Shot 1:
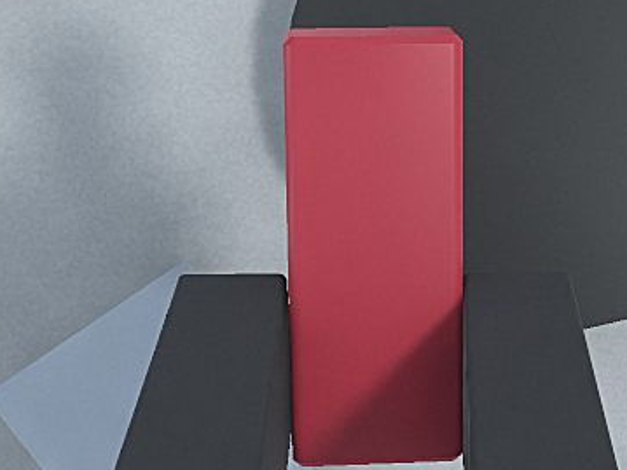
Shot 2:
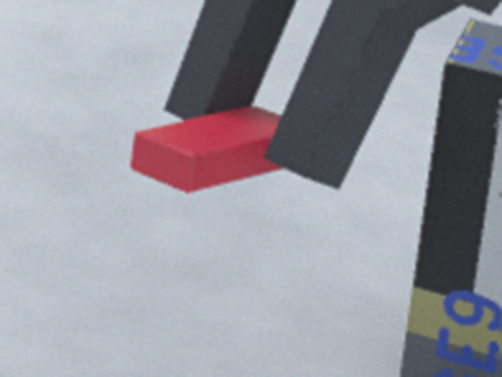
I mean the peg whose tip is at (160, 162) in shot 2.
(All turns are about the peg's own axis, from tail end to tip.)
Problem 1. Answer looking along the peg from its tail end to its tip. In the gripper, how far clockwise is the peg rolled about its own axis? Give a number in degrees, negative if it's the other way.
+4

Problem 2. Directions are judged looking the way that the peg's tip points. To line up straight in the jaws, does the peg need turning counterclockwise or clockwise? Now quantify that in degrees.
Counterclockwise, 4°

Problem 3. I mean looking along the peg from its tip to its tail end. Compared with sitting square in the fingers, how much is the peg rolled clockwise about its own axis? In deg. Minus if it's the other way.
-4

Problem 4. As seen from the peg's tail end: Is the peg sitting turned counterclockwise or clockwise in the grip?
Clockwise
